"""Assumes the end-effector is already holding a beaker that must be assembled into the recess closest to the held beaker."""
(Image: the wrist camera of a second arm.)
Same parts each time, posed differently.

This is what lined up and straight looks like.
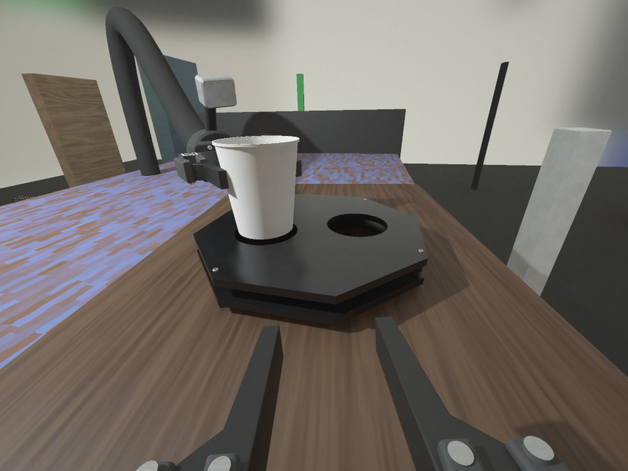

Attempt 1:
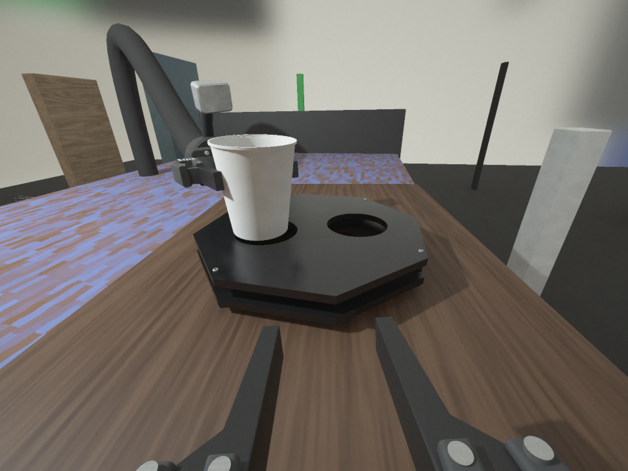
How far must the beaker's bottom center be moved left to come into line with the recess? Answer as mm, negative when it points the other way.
-5.1

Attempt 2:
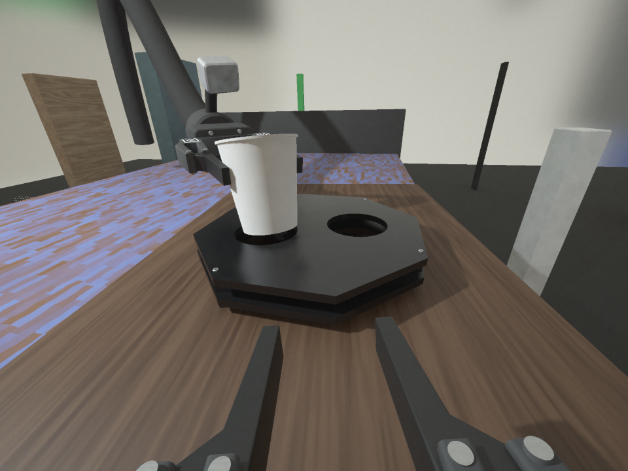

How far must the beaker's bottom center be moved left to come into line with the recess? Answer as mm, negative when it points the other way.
4.8

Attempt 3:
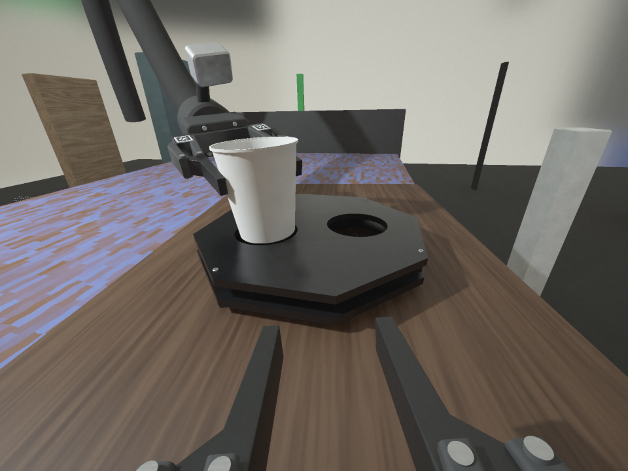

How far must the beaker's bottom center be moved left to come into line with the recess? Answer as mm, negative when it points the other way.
1.7

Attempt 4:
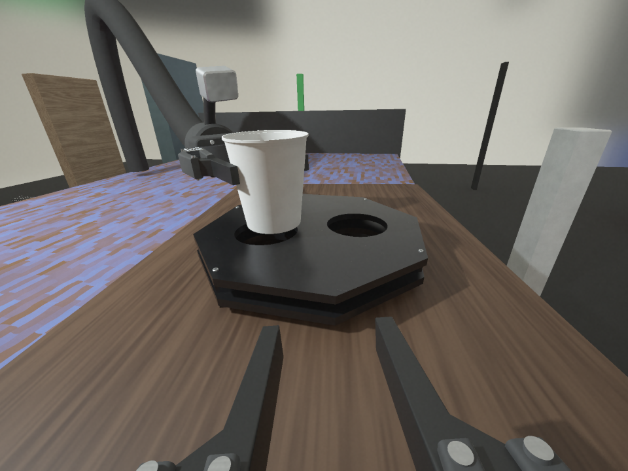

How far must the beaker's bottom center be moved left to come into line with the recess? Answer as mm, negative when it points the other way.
8.8

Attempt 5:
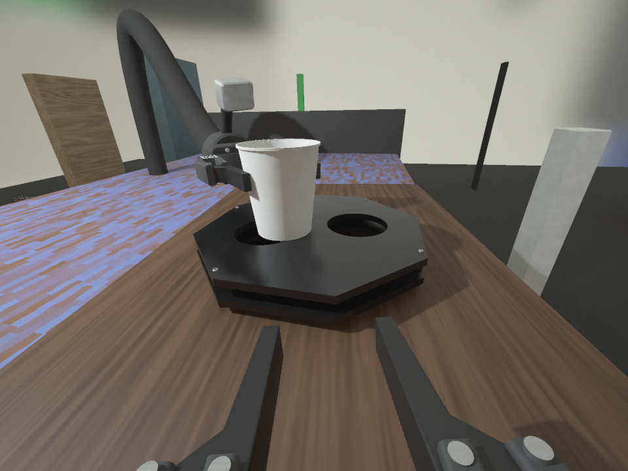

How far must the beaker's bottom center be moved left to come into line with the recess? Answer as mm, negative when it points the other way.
18.9
